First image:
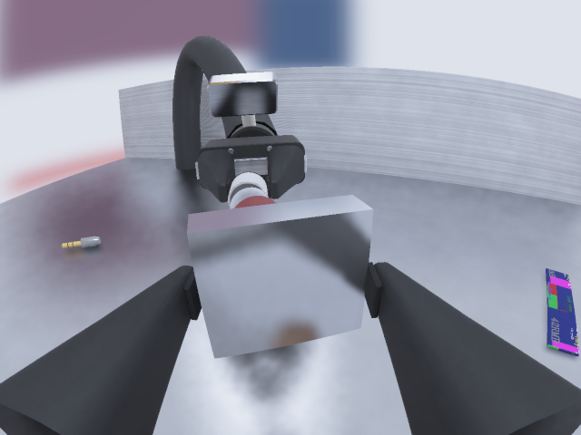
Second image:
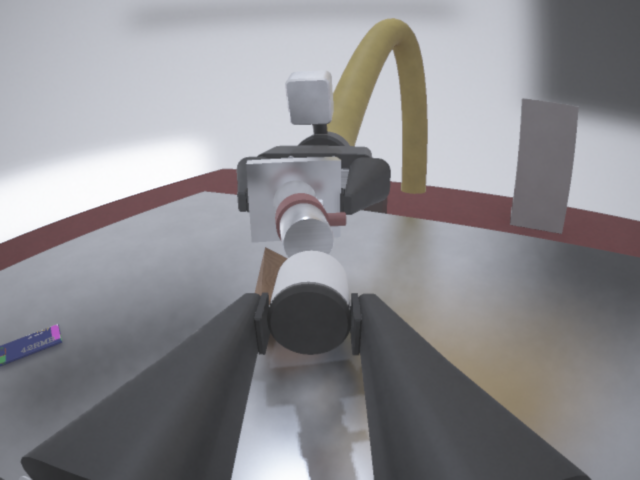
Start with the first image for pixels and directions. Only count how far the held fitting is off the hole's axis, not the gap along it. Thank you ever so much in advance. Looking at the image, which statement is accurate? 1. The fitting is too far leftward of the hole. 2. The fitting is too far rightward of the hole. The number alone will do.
2
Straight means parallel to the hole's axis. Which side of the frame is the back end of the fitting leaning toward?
Right
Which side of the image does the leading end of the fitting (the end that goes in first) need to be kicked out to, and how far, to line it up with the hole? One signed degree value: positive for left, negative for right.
-10°
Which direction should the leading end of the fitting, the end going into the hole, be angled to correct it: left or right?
right
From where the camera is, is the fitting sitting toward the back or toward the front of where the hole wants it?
front
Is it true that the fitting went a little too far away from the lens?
No
